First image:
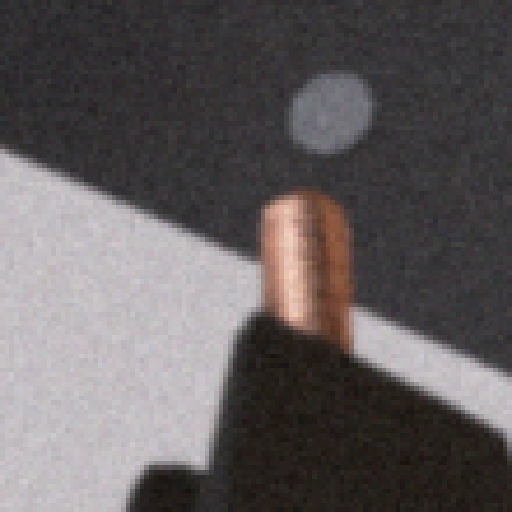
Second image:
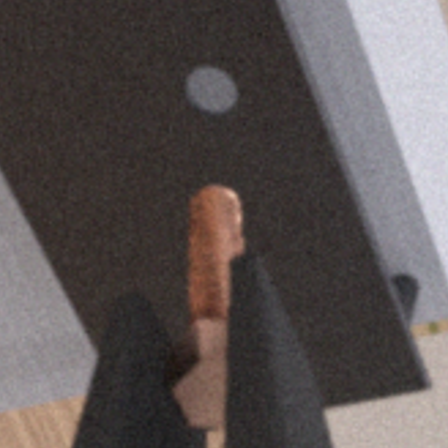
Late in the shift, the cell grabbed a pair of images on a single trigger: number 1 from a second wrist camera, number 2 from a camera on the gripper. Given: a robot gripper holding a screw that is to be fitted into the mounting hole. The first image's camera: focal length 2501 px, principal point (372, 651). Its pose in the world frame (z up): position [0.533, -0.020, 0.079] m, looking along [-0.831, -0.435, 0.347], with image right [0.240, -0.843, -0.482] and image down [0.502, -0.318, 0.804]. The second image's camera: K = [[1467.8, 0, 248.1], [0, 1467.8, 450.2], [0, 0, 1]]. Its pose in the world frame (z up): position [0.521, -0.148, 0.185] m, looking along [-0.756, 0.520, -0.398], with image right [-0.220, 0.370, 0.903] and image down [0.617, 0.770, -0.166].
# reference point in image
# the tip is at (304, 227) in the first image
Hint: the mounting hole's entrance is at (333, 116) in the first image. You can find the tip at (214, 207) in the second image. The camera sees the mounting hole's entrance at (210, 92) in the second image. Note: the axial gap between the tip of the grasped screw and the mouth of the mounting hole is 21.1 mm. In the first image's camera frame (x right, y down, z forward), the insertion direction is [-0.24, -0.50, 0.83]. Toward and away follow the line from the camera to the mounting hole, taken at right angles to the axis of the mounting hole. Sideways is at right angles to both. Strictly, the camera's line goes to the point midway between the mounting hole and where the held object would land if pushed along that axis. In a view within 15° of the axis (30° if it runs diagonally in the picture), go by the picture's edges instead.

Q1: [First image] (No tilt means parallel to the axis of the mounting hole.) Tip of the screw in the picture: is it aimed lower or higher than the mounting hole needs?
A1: higher
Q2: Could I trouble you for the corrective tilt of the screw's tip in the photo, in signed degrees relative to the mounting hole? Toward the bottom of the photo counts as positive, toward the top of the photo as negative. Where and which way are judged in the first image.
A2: +9°
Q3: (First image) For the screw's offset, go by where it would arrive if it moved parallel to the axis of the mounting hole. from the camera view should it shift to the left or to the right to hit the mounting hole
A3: to the right
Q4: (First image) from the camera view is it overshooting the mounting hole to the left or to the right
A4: to the left
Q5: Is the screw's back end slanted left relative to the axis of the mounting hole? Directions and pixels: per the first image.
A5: Yes
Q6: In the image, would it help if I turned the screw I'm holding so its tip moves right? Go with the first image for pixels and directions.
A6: No
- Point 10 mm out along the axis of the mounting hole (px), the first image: (364, 161)
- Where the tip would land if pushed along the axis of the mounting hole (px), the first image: (244, 126)
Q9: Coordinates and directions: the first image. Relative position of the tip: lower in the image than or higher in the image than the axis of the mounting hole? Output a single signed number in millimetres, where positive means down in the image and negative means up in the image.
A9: 0.2
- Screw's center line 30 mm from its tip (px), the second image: (219, 358)
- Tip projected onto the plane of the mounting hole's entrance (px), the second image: (253, 126)
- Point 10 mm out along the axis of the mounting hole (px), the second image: (191, 128)
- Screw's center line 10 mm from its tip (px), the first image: (306, 304)
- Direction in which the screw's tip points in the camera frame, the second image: [-0.03, -0.64, 0.77]
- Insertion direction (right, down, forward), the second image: [0.22, -0.62, 0.76]
